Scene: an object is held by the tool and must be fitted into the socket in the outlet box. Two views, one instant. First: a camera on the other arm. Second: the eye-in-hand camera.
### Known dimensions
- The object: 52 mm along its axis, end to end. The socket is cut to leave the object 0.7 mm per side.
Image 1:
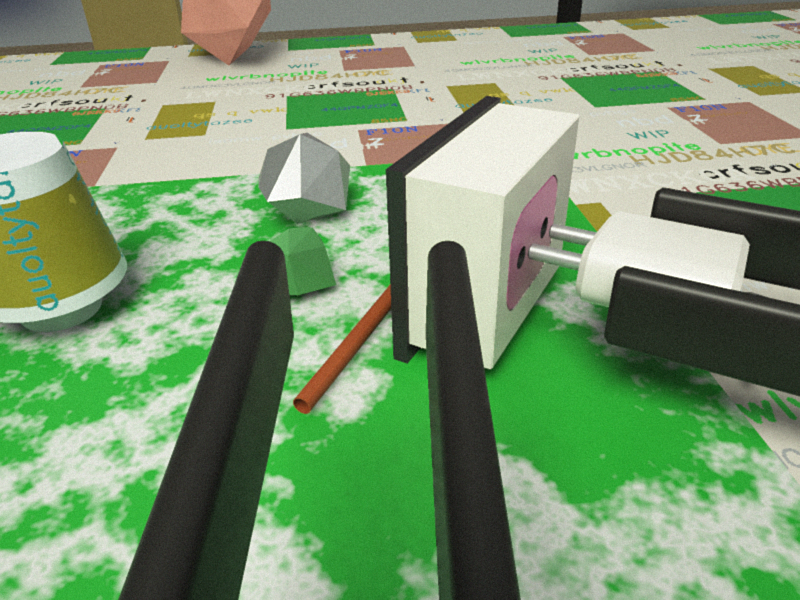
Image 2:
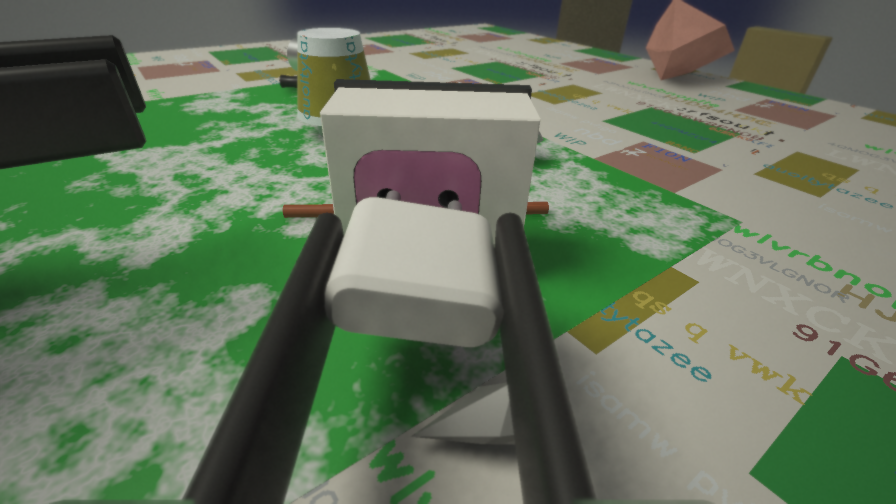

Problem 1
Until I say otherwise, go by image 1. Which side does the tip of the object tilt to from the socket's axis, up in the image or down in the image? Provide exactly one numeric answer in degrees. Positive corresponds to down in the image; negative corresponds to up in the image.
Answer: 0
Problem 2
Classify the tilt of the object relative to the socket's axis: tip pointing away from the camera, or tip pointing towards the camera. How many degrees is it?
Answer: 0°
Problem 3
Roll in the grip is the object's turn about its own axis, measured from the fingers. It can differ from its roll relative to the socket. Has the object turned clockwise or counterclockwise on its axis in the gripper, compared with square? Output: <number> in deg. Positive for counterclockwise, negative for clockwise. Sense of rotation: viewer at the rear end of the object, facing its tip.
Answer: -10
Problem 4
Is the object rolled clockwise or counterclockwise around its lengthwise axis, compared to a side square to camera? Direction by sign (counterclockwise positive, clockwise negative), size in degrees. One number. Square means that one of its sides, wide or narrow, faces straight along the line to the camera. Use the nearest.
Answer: +21
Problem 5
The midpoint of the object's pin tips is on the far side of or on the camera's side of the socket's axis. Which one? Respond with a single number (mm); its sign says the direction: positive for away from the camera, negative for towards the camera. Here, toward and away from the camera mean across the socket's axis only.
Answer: +1.9
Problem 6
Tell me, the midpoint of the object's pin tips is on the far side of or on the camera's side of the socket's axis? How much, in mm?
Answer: 1.9 mm to the far side
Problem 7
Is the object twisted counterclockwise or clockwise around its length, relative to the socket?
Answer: Clockwise
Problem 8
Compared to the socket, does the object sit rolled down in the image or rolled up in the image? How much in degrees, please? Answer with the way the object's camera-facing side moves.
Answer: 9° up
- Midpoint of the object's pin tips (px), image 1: (540, 240)
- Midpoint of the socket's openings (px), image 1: (533, 242)
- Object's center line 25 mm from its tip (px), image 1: (630, 260)
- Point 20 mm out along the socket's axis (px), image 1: (604, 258)
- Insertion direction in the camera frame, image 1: [-0.88, -0.25, 0.41]
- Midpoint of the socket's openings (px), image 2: (417, 198)
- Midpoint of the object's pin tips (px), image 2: (424, 201)
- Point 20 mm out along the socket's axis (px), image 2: (413, 233)
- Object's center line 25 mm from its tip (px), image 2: (420, 247)
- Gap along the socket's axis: 1.4 mm
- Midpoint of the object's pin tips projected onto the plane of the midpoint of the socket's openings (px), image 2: (424, 198)
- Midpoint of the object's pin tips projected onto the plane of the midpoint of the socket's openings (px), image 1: (535, 239)
